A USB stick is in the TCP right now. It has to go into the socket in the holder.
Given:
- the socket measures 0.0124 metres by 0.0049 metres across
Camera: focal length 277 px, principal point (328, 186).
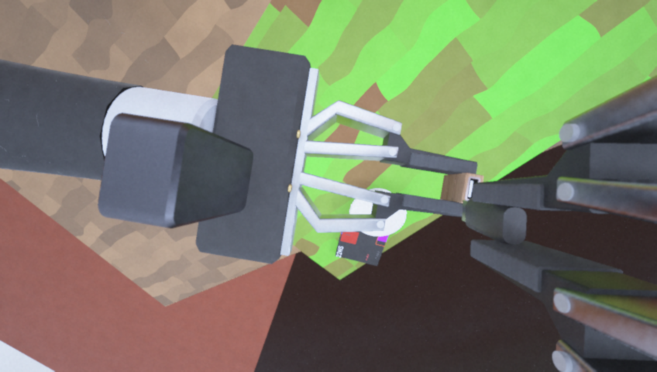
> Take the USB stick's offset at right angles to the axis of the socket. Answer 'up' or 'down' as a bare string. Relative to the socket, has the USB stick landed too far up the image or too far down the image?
down
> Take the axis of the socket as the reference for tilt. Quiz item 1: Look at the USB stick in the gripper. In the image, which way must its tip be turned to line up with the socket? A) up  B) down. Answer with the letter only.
B
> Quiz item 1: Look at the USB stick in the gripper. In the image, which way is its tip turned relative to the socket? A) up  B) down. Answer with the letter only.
A
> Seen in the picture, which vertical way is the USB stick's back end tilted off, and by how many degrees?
Down, 2°
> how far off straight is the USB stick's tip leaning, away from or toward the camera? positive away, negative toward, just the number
+4°
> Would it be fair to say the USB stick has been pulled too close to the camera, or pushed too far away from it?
pulled
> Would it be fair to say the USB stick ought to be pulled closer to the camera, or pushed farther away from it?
pushed
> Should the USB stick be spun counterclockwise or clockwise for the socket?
Clockwise
